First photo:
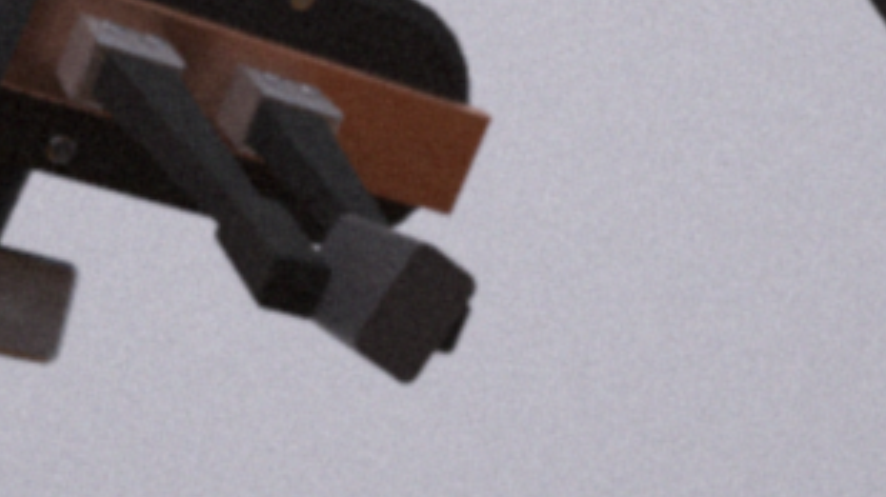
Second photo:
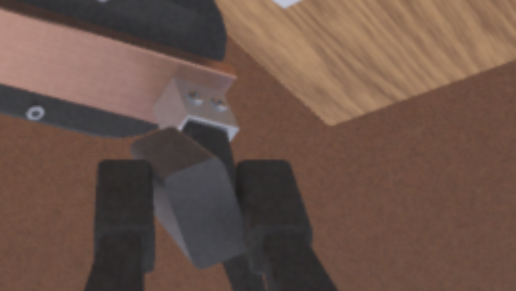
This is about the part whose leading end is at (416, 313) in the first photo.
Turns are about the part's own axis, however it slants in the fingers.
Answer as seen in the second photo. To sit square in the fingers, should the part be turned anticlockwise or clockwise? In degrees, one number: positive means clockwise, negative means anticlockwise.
20
